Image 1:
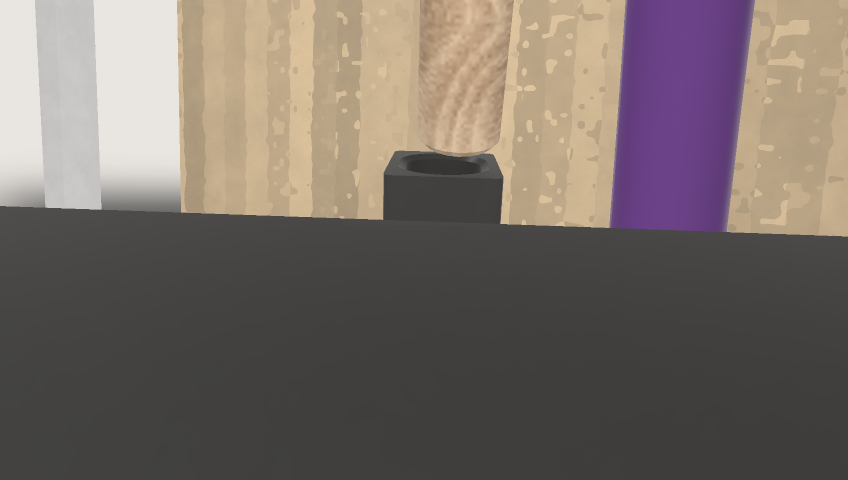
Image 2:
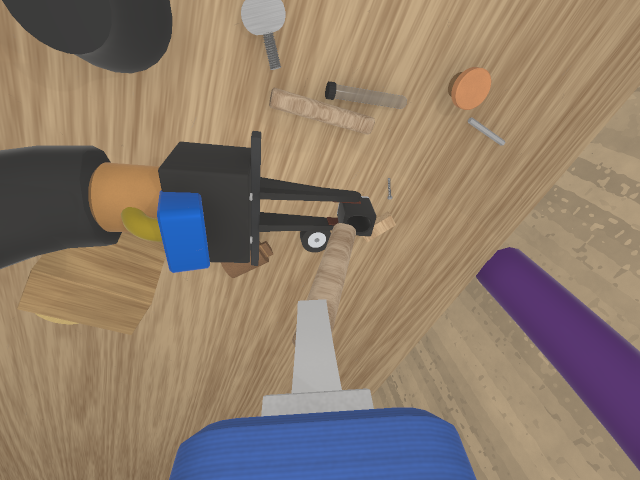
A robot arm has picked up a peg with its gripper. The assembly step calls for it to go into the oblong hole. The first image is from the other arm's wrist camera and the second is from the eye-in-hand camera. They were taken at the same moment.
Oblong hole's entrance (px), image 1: (443, 163)
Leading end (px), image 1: (458, 136)
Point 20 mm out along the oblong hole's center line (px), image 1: (448, 41)
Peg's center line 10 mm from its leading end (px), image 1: (462, 70)
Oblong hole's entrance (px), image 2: (358, 224)
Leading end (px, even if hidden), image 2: (344, 230)
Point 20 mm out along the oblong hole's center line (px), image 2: (363, 240)
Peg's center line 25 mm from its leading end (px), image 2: (338, 250)
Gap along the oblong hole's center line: 6 mm
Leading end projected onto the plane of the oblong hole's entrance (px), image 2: (343, 225)
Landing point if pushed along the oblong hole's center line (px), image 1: (456, 176)

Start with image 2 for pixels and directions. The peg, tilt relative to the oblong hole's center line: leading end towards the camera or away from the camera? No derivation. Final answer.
Away

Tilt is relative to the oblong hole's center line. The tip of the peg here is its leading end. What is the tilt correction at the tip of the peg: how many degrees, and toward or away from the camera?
6.1° toward the camera

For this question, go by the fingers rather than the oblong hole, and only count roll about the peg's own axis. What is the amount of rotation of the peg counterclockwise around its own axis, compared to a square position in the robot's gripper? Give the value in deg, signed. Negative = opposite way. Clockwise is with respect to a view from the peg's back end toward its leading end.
-8.7

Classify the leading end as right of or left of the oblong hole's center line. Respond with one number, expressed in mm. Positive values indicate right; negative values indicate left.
-11

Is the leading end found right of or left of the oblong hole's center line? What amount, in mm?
11 mm left
